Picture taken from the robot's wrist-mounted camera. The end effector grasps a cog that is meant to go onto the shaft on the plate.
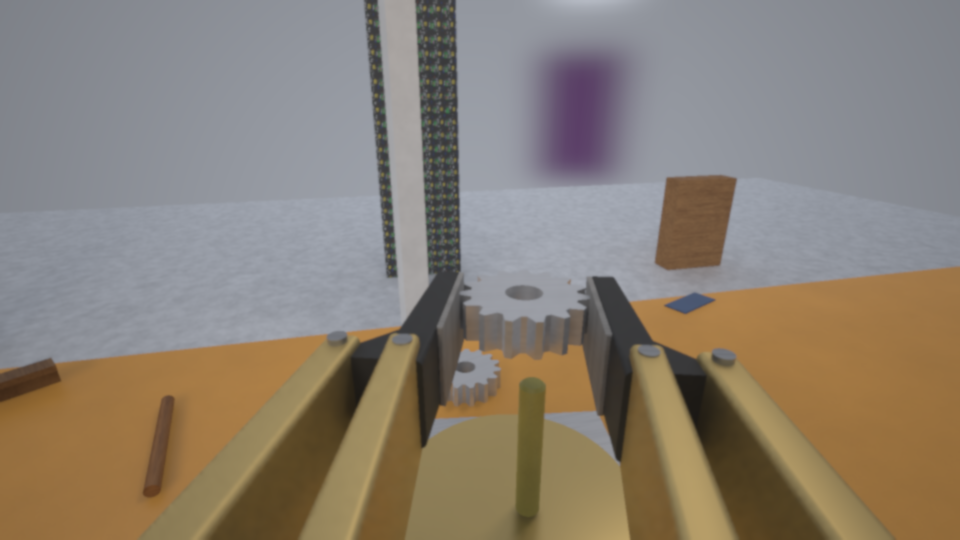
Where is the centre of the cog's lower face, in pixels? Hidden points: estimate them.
(522,326)

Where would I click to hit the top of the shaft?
(532,382)

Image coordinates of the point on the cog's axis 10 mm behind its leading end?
(523,297)

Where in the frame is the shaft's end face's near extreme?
(532,388)

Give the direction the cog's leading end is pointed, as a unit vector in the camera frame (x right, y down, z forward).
[0.00, 0.94, 0.35]

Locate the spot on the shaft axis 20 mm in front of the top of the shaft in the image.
(534,330)

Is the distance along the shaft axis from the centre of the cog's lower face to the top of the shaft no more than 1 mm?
no

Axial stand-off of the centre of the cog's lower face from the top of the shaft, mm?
22 mm

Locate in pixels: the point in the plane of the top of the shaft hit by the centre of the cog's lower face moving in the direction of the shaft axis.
(520,384)

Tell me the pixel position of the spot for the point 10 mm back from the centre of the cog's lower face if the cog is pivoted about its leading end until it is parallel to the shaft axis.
(523,297)

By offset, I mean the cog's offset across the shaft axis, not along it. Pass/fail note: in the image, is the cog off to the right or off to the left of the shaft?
Off to the left

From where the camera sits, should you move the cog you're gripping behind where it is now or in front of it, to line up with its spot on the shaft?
Behind

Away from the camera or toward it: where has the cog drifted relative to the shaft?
Toward it
